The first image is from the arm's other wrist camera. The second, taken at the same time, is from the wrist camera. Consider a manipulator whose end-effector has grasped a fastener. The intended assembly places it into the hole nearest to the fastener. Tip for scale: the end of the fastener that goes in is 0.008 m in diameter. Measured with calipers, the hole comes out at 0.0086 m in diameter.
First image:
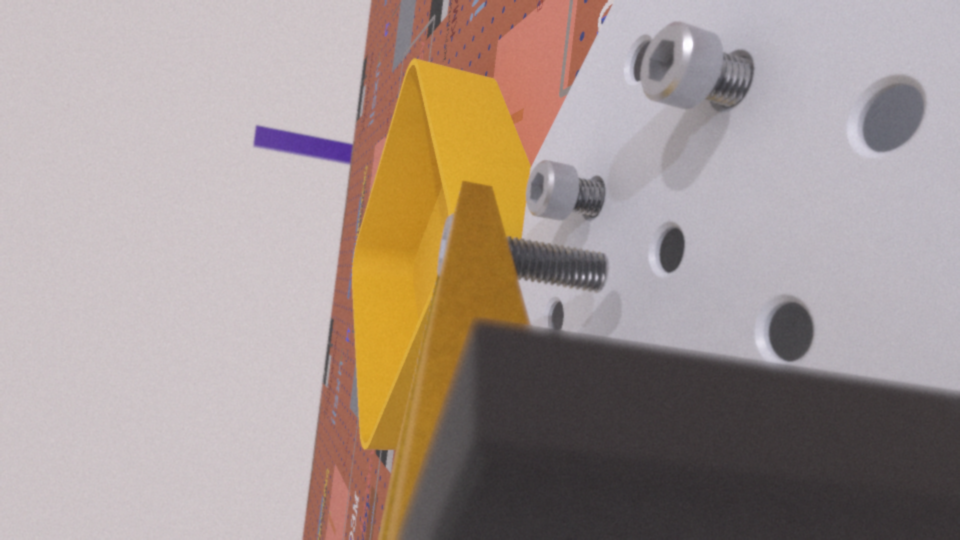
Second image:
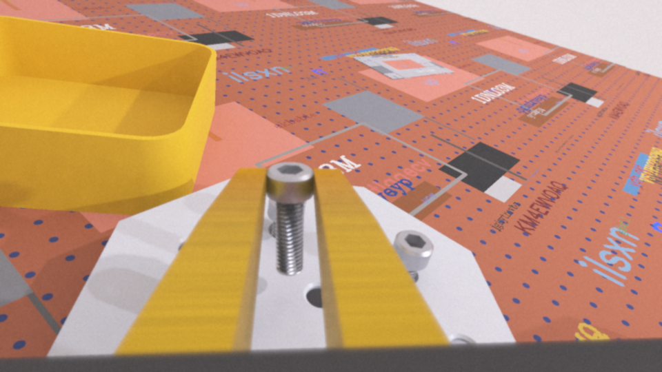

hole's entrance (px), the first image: [666, 249]
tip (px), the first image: [601, 272]
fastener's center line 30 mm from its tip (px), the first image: [447, 246]
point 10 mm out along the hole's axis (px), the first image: [619, 241]
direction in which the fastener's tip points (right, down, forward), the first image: [0.97, 0.16, 0.17]
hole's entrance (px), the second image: [320, 294]
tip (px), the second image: [289, 268]
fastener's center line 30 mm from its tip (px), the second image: [290, 172]
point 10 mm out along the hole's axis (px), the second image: [326, 270]
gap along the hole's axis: 7.5 mm
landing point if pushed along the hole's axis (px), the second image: [286, 286]
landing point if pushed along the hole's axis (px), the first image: [633, 277]

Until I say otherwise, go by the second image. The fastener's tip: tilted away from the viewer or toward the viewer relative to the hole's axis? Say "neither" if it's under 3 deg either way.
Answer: toward

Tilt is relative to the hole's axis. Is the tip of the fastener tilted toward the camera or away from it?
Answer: toward

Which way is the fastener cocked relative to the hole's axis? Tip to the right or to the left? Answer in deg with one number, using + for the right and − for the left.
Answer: 8

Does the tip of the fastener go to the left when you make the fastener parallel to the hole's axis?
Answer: yes

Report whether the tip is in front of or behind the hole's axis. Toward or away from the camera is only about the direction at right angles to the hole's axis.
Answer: behind

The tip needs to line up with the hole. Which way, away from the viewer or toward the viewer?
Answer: toward
